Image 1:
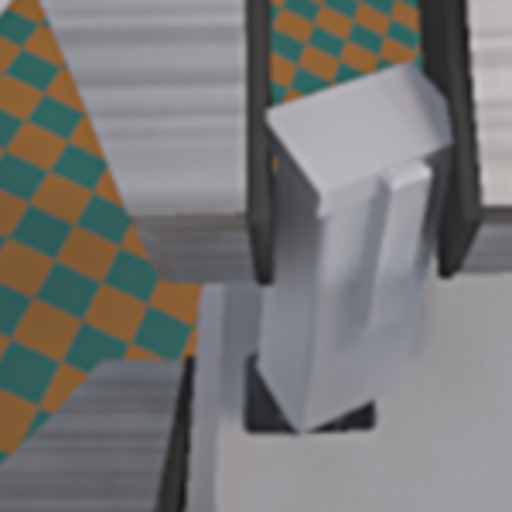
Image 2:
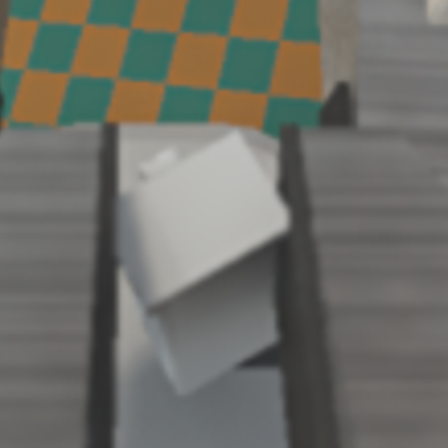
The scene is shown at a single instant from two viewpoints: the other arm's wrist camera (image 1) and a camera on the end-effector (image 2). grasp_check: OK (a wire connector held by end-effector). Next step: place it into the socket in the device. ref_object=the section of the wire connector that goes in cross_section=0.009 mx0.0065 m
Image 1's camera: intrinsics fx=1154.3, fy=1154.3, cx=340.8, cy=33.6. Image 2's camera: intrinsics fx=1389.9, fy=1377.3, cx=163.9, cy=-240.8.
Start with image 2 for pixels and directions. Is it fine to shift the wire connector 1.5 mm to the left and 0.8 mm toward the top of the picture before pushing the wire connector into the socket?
No. That move goes the wrong way. Swing the wire connector's tail end 5 degrees to the right and 3 degrees toward the bottom of the picture, pivoting on its leading end. Turn it 28 degrees clockwise, as seen from its tail end. Move the wire connector 1.5 mm to the right and 0.8 mm toward the top of the picture. Then push it straight in.
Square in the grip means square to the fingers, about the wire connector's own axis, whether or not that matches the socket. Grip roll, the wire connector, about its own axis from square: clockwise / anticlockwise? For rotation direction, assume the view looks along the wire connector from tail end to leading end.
Anticlockwise
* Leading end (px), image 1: (330, 375)
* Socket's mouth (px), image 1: (309, 390)
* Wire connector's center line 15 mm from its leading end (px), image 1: (350, 244)
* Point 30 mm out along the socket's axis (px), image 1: (304, 75)
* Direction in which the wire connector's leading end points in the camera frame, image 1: [-0.09, 0.76, 0.65]
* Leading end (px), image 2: (210, 329)
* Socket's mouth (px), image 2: (230, 320)
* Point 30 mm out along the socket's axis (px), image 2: (256, 207)
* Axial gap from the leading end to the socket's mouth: 0.6 mm
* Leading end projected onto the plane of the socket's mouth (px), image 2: (210, 331)
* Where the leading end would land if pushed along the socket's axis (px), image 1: (330, 380)
